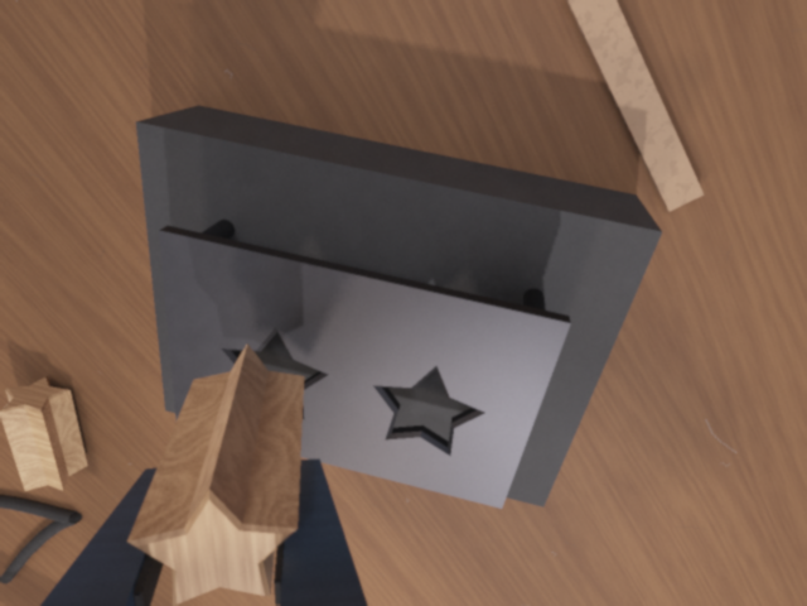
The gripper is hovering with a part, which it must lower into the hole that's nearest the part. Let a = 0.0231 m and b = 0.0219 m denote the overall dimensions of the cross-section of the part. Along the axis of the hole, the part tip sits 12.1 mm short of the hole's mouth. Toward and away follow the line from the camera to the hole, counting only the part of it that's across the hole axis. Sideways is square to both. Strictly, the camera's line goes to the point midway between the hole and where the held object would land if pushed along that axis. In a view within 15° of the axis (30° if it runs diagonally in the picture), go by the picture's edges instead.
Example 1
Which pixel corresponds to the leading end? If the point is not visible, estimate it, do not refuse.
[251, 391]

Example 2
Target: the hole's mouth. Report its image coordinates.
[274, 376]

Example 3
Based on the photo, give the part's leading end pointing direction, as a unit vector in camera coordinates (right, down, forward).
[-0.15, -0.40, 0.90]

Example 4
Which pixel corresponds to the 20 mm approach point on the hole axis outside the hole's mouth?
[236, 431]

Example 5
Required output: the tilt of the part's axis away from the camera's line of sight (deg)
33

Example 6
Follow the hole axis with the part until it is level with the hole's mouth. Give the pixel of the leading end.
[273, 360]

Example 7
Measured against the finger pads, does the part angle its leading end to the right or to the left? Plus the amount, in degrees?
0°

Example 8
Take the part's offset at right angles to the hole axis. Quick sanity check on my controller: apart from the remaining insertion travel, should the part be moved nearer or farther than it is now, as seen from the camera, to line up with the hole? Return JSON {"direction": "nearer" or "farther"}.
{"direction": "farther"}

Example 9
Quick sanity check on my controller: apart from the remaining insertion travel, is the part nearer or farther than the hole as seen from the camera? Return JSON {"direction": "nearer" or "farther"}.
{"direction": "nearer"}

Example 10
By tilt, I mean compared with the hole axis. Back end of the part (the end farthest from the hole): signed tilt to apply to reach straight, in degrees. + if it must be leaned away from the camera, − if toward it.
15°

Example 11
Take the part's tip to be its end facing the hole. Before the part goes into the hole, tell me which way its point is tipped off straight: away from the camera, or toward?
Away

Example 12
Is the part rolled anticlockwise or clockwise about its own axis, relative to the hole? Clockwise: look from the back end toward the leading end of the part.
Anticlockwise
